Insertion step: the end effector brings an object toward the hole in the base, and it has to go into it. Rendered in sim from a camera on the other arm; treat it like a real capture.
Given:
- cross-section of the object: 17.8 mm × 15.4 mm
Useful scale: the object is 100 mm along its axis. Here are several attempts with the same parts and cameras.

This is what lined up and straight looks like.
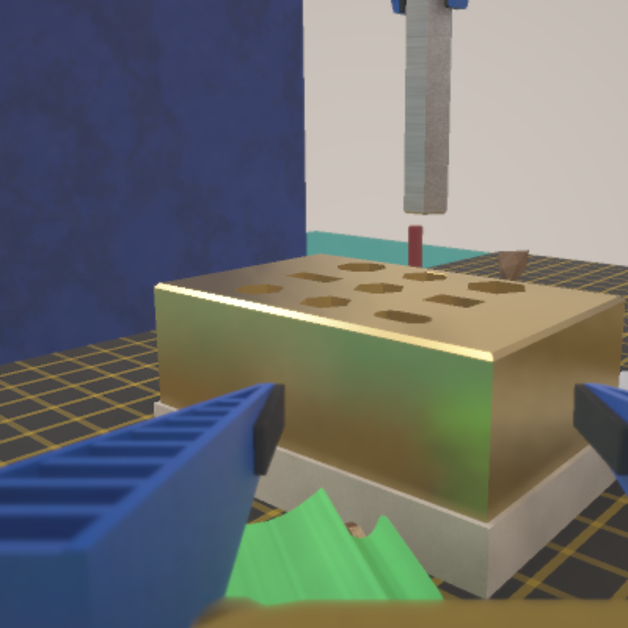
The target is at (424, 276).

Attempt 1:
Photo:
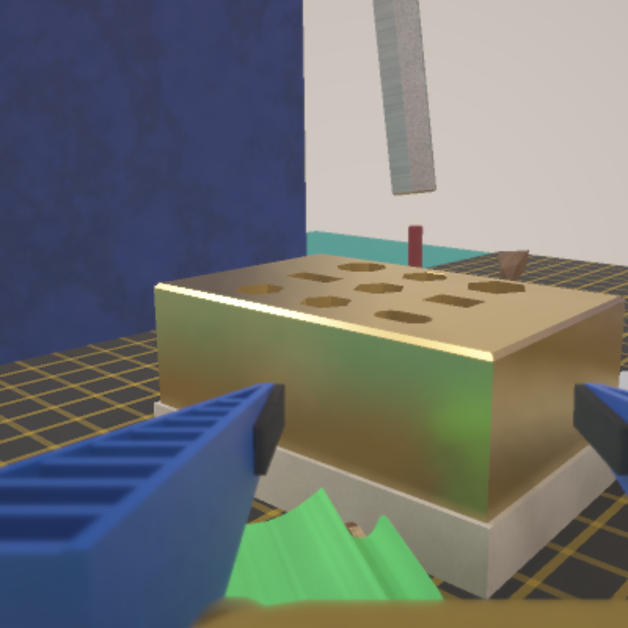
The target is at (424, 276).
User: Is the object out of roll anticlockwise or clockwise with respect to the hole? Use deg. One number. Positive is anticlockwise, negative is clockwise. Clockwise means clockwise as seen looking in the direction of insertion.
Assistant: 0
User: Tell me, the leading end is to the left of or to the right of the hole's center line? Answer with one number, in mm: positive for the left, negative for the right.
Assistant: +4.1
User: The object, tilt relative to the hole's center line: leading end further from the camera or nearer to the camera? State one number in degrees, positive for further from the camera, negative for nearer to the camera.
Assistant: -5
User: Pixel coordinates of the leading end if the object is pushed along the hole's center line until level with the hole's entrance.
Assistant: (413, 276)

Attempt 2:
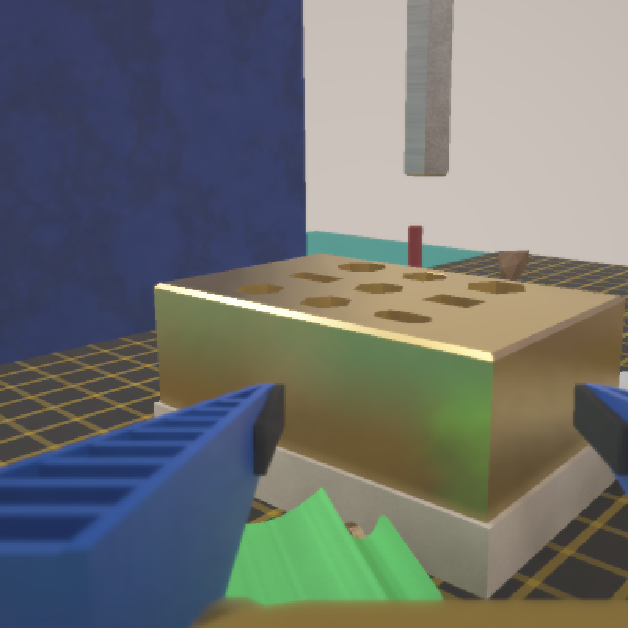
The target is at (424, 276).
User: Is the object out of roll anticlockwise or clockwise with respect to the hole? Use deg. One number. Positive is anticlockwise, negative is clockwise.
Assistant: 0
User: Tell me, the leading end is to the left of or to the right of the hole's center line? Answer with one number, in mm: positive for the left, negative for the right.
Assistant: -0.1
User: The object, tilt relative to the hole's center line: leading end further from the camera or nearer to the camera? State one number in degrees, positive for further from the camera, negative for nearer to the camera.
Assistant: 0
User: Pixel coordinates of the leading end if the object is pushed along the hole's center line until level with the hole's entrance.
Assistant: (424, 276)

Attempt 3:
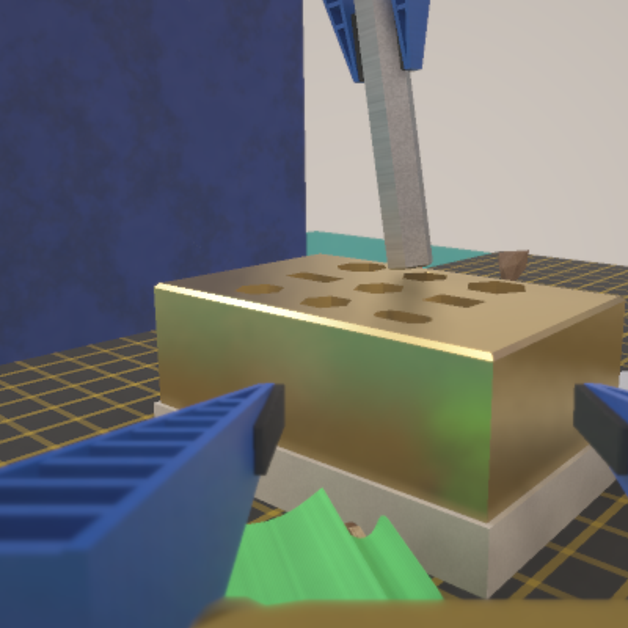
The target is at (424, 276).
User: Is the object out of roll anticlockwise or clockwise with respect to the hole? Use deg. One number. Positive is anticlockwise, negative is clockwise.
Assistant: -6
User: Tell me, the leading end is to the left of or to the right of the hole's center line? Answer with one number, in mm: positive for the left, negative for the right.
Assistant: +5.2
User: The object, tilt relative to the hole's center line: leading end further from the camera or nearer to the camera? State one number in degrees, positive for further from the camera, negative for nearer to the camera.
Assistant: -5
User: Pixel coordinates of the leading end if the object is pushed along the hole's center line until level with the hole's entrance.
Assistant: (410, 276)

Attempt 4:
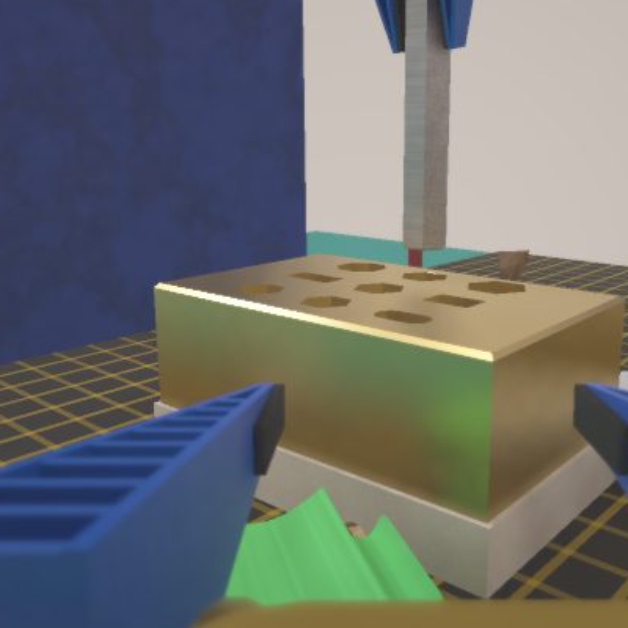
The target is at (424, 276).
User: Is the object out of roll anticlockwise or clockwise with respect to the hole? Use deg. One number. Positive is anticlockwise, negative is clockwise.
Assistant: 0
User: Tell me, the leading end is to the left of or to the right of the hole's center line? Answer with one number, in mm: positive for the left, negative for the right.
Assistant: +0.2
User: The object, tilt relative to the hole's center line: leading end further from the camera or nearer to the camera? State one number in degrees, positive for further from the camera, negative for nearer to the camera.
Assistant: 0
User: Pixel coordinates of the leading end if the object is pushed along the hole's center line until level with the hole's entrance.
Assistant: (424, 276)

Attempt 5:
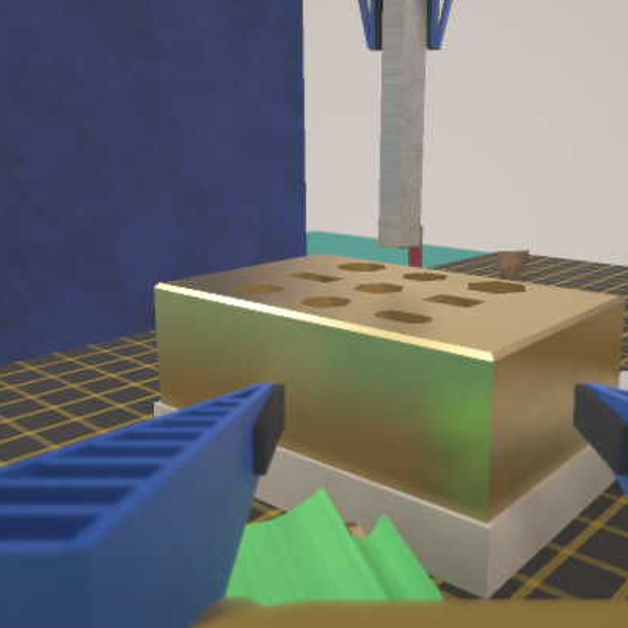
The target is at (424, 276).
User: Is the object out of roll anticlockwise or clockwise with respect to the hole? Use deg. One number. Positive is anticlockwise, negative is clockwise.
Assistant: +7
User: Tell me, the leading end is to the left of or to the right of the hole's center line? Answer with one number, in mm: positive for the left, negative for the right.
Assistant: +9.7
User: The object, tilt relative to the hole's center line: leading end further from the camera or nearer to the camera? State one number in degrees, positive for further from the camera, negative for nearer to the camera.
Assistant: -1
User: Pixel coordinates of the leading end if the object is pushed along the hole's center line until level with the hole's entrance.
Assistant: (398, 275)

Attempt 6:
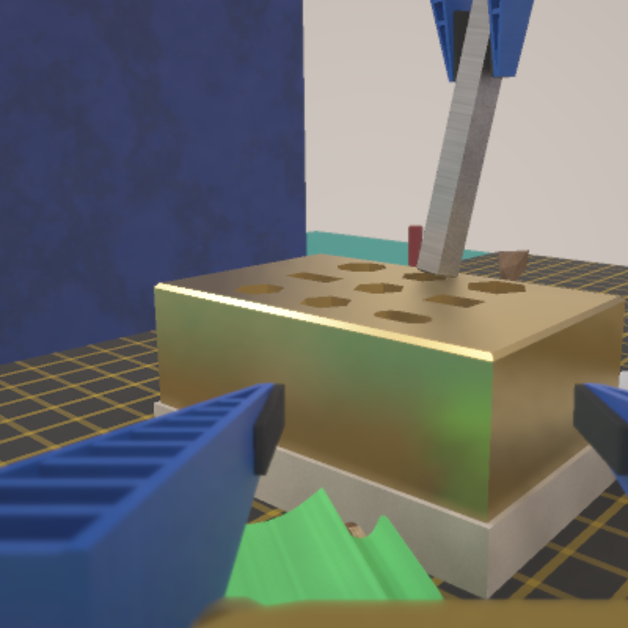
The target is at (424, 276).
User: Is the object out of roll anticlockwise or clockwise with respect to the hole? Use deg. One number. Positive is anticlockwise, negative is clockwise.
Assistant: +4
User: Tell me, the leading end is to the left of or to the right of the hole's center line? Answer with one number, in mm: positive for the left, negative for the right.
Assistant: -4.6
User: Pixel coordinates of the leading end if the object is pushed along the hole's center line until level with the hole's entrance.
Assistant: (436, 277)

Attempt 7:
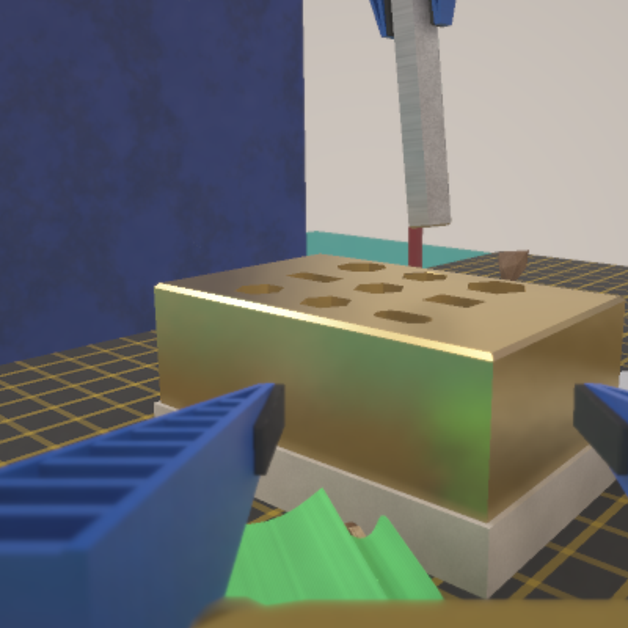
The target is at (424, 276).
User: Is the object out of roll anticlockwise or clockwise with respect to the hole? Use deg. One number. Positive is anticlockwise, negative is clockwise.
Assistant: +2
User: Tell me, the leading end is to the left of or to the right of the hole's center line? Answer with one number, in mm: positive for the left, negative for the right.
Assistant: -1.8
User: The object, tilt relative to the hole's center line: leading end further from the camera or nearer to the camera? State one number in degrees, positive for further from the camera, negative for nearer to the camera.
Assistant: -4
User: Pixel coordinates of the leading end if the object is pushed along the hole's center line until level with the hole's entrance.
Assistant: (429, 275)
